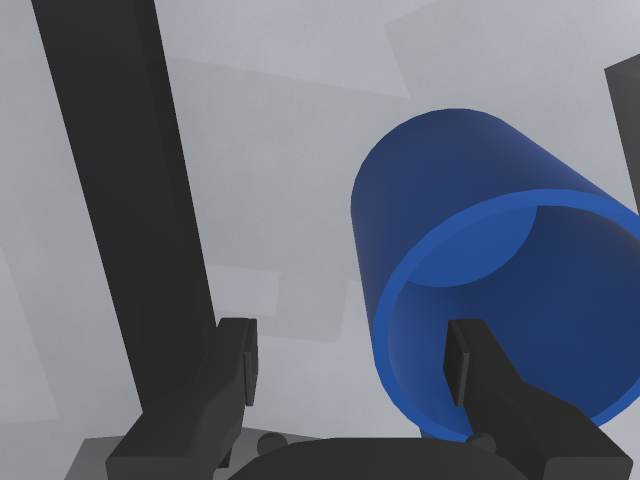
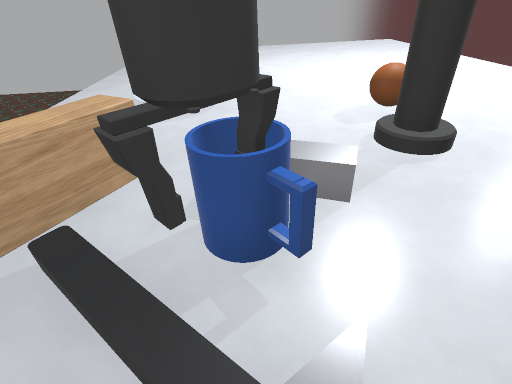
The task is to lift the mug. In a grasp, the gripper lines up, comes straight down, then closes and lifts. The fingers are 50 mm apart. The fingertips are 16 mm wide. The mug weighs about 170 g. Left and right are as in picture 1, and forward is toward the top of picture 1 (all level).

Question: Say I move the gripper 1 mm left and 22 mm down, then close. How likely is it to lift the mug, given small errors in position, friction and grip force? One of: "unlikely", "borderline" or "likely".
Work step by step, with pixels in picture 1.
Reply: Open fingertips: [259, 302] and [425, 302]
Their height above the table: 39 mm
Way in: clear.
The fingers overlap it by 43 mm from their tips.
Width at the pads: 8 mm
Once gripped, the pads press on it about 5° from head-on.
Weight: about 170 g
Center of mass: [467, 266], 28 mm horizontally from the middle of where it's gripped
The pads can hold that.
Answer: likely

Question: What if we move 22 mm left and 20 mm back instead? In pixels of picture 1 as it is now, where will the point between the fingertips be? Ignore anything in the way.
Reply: [270, 405]

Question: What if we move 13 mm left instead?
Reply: [303, 344]

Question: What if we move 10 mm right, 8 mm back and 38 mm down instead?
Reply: [375, 299]

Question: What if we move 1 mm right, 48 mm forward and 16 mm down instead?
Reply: [354, 153]

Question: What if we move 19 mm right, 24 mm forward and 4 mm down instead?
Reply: [425, 254]

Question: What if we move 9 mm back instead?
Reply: [350, 372]

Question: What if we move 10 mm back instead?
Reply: [350, 374]
